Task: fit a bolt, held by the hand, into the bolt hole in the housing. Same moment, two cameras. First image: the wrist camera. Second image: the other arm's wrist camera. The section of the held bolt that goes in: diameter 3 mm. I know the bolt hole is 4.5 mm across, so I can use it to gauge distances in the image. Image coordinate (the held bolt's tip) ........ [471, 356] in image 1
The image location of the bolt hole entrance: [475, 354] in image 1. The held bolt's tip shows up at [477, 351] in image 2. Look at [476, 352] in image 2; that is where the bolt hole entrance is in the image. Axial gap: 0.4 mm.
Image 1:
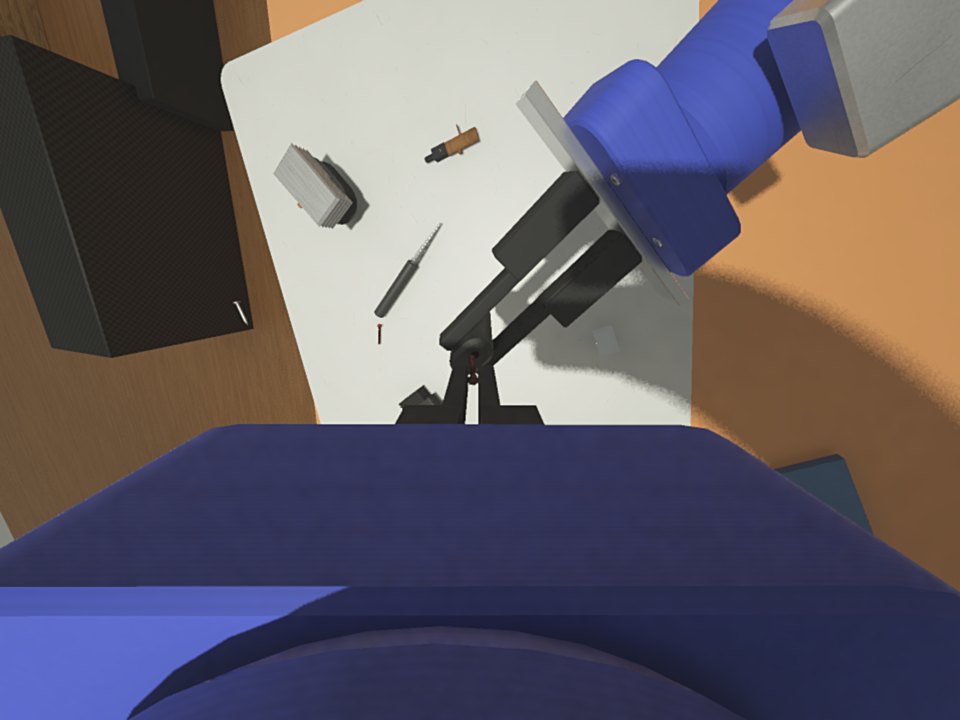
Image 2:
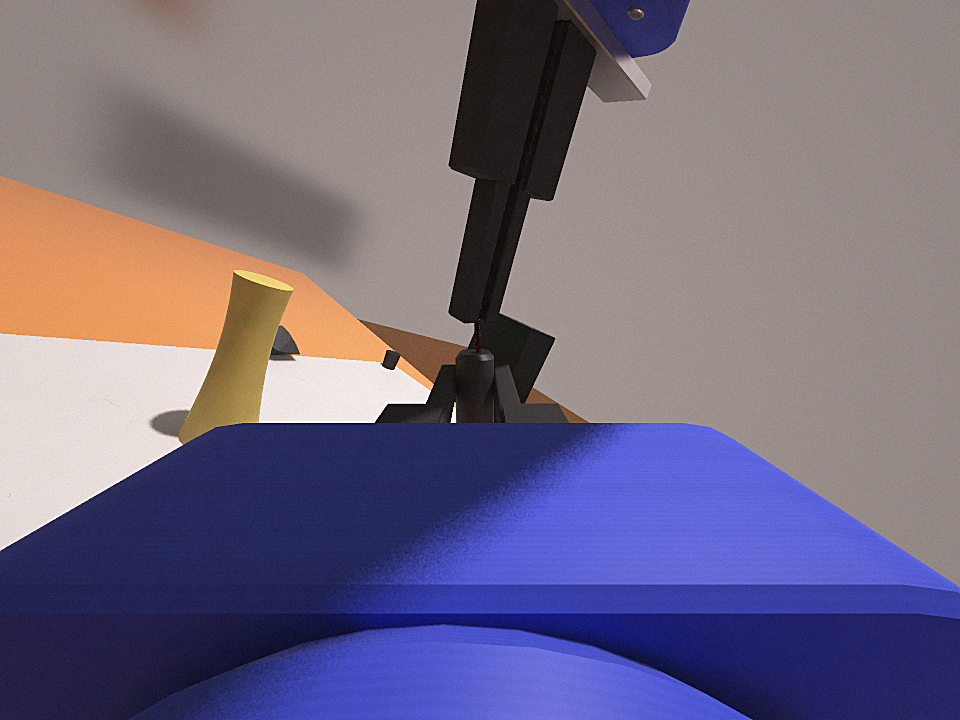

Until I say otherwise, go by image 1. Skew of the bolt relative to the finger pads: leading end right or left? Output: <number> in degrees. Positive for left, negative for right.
3
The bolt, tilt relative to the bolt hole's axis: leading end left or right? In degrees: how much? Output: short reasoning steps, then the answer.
Leading end at [471, 356]
20 mm back along its center line: [473, 379]
If it were straight, that would be at [470, 379]
The difference has a component of 2.3 px right
At about 2.08 px/mm, that's 2.3 / 2.08 = 1.1 mm
Its tail end leans asin(1.1 / 20) = 3° that way, so its leading end points left
Answer: left, 3°
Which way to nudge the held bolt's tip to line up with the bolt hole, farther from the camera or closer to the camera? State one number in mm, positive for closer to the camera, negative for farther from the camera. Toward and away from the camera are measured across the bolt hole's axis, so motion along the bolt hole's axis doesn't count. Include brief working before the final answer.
Image 1: leading end at [471, 356], bolt hole at [475, 354]
Image 2: leading end at [477, 351], bolt hole at [476, 352]
Let g be the gap along the axis, d the offset away from image 1's camera, and s the offset to the right in image 1
s ≈ -1.9 mm
In image 1 it looks 0.9 mm out along the axis: 0.55 g + 0.83 d + 0.01 s = 0.9
In image 2 it looks 0.7 mm out along the axis: 0.99 g + 0.1 d - 0.09 s = 0.7
Solving: g = 0.5 mm, d = 0.8 mm
Answer: 0.8
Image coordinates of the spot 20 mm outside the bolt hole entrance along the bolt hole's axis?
[474, 377]
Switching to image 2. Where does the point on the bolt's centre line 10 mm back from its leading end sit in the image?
[477, 329]
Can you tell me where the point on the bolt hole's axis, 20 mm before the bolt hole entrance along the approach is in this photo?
[476, 307]
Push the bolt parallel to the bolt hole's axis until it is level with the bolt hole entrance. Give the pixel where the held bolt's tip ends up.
[477, 352]
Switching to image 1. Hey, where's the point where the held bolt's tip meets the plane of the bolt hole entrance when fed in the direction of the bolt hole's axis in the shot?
[471, 356]
